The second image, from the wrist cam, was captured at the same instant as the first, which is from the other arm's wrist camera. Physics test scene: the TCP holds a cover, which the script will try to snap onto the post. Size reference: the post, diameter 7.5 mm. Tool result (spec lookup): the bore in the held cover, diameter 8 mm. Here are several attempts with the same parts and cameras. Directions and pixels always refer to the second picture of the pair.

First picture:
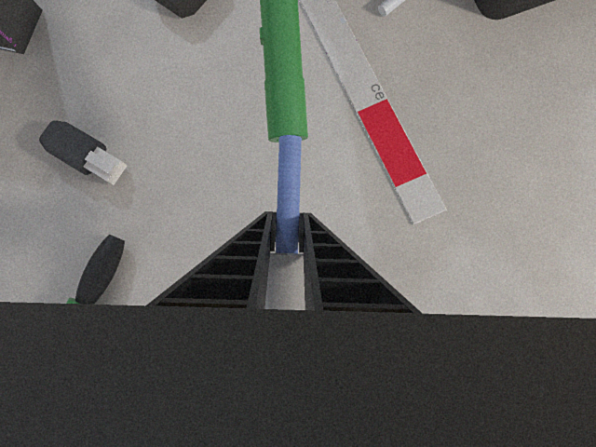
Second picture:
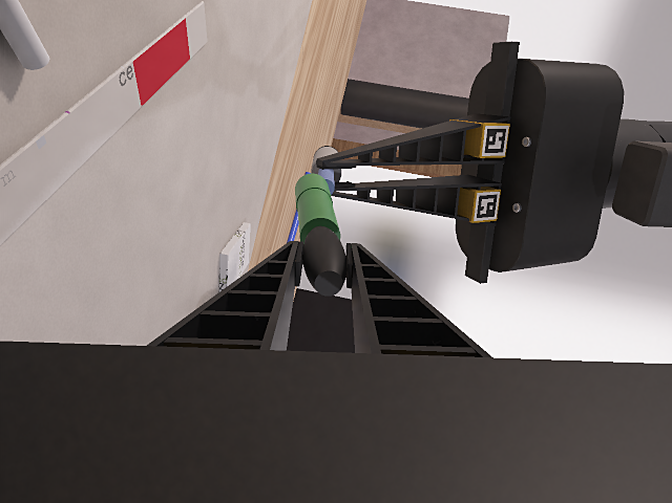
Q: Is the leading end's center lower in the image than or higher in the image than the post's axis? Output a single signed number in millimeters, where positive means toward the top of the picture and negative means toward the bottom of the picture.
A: -0.5
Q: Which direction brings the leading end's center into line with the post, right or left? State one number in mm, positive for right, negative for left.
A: 5.6
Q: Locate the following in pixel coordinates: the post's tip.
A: (325, 187)
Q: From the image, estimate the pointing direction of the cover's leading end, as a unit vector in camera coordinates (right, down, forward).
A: [-0.09, -0.41, 0.91]

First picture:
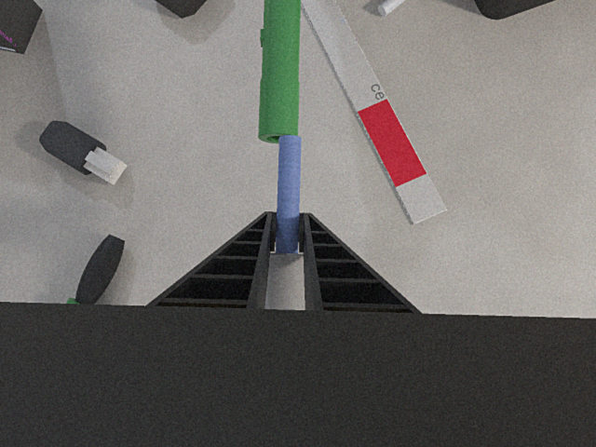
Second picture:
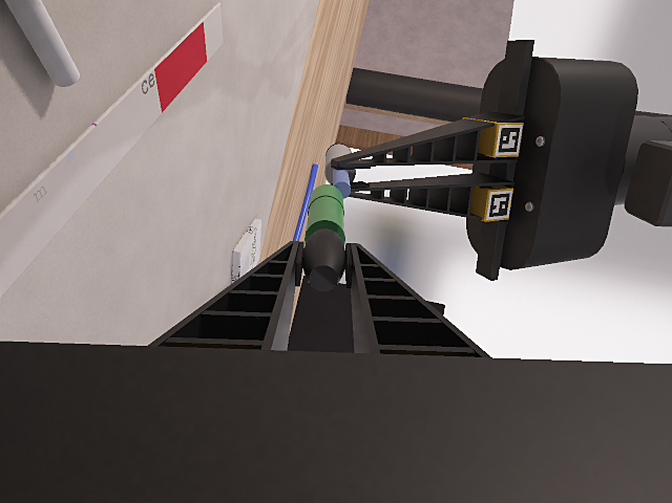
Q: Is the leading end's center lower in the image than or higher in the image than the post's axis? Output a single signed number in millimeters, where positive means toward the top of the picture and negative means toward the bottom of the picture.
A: -4.1
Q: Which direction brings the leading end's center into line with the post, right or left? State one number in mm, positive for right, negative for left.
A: 6.4
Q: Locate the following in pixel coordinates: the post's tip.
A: (341, 190)
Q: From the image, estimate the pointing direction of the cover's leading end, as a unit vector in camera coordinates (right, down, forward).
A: [-0.01, -0.34, 0.94]

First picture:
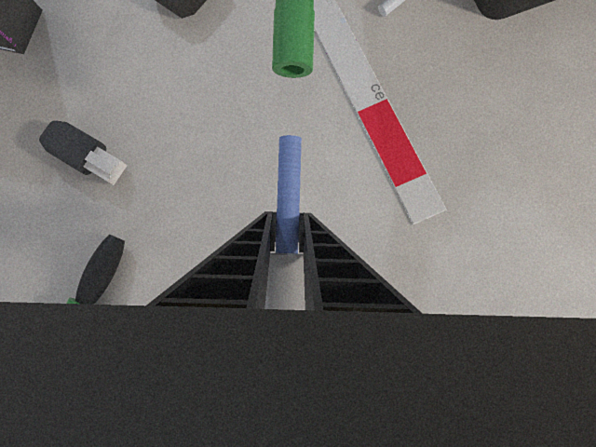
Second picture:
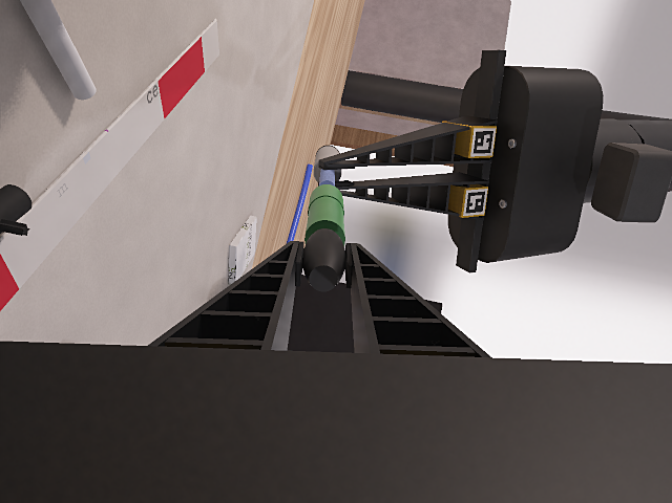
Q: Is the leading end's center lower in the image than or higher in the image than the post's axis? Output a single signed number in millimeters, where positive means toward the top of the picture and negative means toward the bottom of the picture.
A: 0.0
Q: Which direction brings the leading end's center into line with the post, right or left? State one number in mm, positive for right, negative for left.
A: 0.0
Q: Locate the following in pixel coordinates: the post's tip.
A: (326, 188)
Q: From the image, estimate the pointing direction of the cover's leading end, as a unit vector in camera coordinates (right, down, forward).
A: [-0.01, -0.34, 0.94]
